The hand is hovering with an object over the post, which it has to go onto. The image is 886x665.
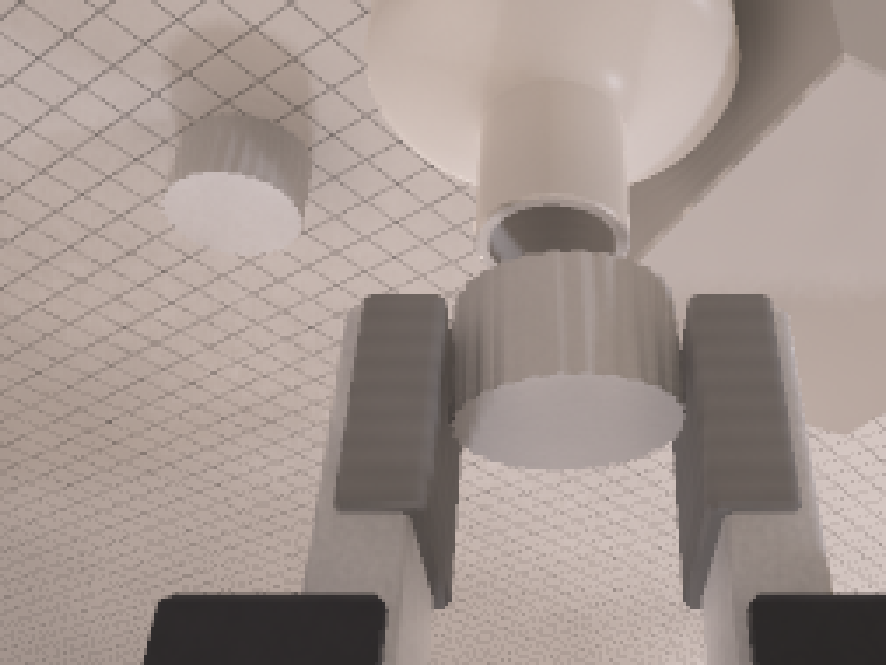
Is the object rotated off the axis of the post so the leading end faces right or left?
left

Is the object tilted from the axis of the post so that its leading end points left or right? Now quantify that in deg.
left, 2°

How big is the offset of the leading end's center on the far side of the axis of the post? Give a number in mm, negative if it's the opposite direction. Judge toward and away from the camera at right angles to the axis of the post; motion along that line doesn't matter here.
1.0

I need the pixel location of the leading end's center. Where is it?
(564, 310)

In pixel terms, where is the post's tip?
(552, 245)

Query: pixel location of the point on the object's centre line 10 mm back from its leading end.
(567, 388)

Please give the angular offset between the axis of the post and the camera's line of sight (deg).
53°

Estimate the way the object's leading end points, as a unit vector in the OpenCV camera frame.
[-0.04, -0.82, 0.57]

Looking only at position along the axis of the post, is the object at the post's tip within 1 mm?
no

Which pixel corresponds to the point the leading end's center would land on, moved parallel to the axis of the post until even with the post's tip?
(563, 250)

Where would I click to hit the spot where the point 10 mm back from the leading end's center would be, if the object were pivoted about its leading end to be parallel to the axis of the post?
(564, 386)
